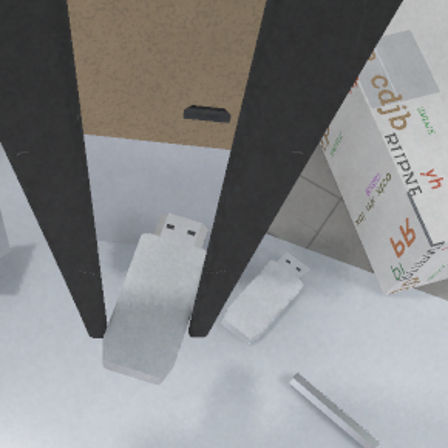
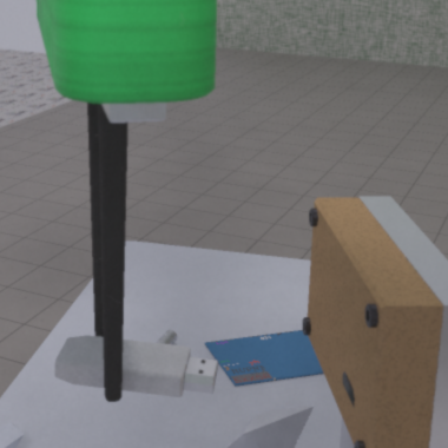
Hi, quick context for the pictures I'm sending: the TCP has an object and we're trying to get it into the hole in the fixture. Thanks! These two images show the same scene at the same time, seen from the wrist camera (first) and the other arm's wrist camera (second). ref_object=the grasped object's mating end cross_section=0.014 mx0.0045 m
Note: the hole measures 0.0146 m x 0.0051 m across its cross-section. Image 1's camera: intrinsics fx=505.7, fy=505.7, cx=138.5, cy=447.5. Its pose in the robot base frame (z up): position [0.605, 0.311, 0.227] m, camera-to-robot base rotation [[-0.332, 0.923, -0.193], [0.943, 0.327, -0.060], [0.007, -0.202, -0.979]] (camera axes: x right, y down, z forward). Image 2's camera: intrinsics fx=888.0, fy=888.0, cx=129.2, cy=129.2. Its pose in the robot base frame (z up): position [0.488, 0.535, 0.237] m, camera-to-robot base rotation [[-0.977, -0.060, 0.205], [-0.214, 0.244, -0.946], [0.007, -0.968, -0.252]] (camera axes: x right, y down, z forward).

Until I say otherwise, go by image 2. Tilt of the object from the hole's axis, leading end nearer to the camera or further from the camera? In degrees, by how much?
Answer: 10° nearer

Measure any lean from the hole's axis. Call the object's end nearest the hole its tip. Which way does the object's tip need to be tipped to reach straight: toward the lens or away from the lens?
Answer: Away from the lens, by 10°.

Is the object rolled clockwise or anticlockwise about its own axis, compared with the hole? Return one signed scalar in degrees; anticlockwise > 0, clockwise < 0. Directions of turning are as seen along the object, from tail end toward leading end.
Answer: 0

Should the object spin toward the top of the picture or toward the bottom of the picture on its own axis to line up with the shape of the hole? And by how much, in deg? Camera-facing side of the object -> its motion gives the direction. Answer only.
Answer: 0°

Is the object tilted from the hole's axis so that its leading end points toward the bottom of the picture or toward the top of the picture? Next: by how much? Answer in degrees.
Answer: 6° down

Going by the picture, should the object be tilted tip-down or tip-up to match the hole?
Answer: tip-up

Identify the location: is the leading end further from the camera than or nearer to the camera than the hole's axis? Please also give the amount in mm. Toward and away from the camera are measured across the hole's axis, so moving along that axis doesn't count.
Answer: 2 mm further

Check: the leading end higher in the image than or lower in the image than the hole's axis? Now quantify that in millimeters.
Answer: 3 mm higher

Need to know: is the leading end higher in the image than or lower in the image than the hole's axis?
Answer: Higher
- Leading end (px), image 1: [184, 222]
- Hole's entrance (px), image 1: [207, 113]
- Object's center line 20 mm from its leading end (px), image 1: [163, 282]
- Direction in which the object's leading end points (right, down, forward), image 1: [0.31, -0.93, 0.21]
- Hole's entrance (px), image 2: [348, 387]
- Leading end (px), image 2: [216, 375]
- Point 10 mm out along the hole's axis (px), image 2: [315, 387]
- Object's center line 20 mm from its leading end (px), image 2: [150, 367]
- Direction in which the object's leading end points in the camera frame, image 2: [0.98, 0.07, -0.18]
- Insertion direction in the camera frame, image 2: [1.00, 0.00, 0.01]
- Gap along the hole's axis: 40 mm
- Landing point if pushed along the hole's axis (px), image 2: [346, 375]
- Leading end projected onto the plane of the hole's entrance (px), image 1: [197, 106]

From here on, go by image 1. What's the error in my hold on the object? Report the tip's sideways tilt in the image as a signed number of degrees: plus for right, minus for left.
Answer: 11°

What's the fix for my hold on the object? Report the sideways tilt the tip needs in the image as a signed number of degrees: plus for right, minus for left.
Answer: -11°

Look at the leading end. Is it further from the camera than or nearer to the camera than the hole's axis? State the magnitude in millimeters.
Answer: 2 mm nearer
